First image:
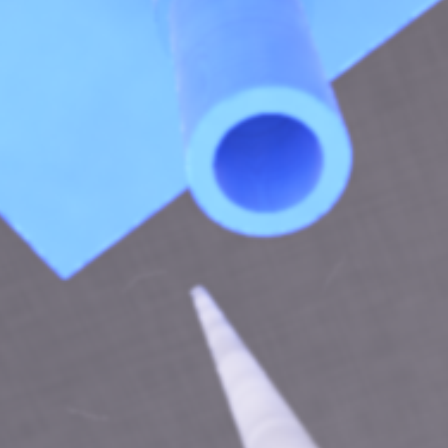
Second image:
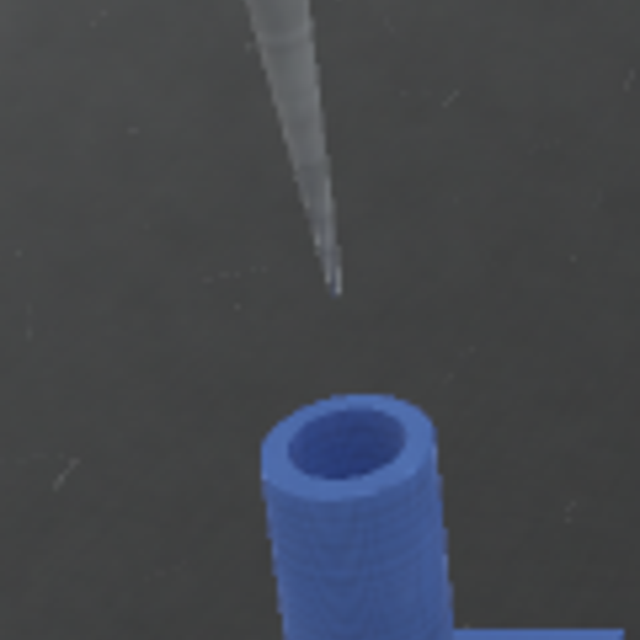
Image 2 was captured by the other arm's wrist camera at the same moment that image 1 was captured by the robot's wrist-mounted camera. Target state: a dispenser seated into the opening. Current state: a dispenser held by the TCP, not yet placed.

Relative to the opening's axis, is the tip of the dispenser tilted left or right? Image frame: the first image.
left
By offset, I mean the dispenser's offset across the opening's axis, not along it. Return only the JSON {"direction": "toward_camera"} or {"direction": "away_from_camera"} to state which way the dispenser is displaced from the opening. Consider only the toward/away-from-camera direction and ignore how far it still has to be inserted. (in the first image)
{"direction": "away_from_camera"}
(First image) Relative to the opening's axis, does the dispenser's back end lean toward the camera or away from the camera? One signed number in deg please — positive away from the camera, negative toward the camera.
-4
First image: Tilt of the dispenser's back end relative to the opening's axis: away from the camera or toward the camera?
toward
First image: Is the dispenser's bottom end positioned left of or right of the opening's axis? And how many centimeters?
1.09 cm left
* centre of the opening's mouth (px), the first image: (268, 163)
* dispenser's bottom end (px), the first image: (198, 292)
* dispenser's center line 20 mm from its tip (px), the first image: (235, 365)
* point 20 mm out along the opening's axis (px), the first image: (285, 238)
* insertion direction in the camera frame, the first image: [0.06, -0.45, 0.89]
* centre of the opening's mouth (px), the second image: (347, 442)
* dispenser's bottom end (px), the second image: (336, 290)
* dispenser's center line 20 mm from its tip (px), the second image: (309, 159)
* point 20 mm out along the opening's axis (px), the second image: (329, 294)
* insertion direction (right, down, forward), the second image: [0.03, 0.92, 0.39]
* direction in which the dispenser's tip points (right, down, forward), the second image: [0.05, 0.84, 0.54]
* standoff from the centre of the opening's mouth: 1.17 cm
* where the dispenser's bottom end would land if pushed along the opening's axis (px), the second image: (345, 372)
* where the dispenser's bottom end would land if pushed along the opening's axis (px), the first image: (193, 247)
